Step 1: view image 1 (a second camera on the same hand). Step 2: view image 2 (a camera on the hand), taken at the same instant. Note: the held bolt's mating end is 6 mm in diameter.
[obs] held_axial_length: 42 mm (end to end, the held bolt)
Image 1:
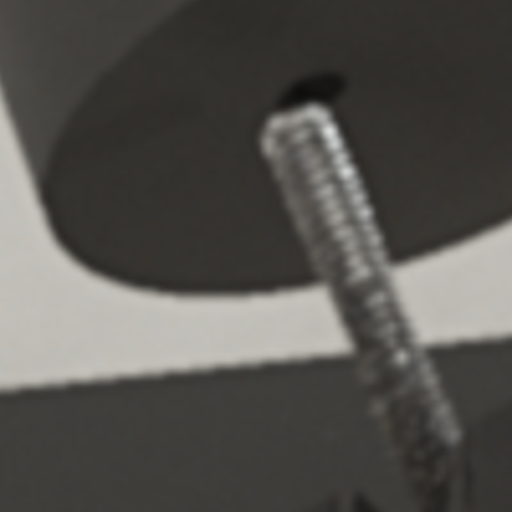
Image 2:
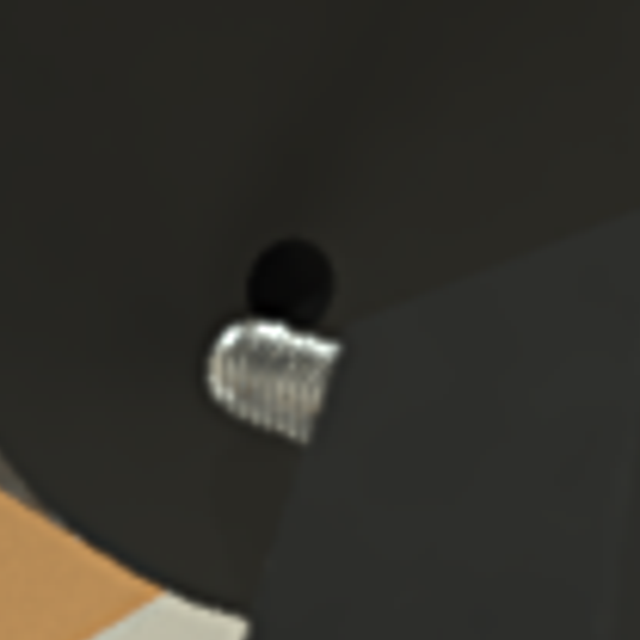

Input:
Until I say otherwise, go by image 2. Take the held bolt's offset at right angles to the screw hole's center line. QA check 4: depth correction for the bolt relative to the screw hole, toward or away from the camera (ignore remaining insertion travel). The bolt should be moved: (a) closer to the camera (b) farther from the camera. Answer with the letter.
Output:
b

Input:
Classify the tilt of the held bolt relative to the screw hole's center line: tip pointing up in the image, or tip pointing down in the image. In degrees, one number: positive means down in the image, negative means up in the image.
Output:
2.5
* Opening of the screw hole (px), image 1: (312, 93)
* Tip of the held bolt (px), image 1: (293, 124)
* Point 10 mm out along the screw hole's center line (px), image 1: (351, 193)
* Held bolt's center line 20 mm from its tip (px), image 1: (383, 342)
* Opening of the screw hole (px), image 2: (291, 287)
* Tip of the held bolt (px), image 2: (249, 368)
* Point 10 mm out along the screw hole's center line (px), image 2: (368, 317)
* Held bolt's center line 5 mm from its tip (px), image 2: (291, 382)
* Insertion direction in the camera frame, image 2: [-0.62, -0.23, 0.75]
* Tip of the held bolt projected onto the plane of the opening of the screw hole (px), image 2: (211, 351)
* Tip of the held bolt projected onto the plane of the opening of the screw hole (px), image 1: (272, 70)
